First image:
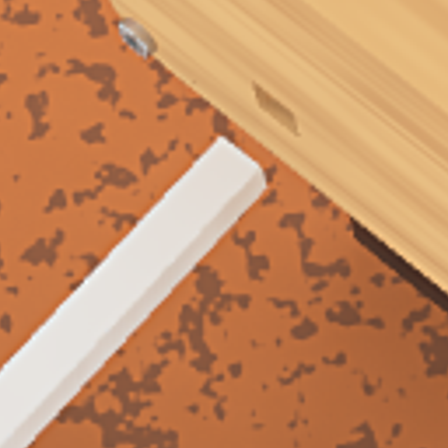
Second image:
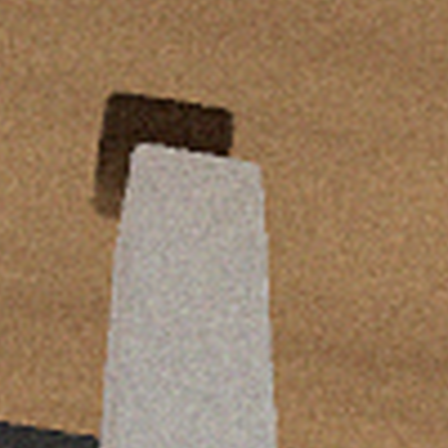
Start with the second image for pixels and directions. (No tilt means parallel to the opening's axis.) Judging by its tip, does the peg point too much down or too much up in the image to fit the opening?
up

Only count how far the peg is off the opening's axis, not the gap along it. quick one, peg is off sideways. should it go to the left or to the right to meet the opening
to the left

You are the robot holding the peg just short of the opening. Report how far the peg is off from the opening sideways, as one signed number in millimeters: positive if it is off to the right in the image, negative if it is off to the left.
+1.7 mm

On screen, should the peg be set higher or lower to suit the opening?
higher

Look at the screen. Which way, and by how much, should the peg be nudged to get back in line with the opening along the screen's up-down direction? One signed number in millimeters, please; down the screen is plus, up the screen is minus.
-0.9 mm

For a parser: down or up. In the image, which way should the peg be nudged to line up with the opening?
up

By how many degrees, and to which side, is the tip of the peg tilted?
1.5° to the left

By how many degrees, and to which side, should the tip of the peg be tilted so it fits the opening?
1.5° to the right
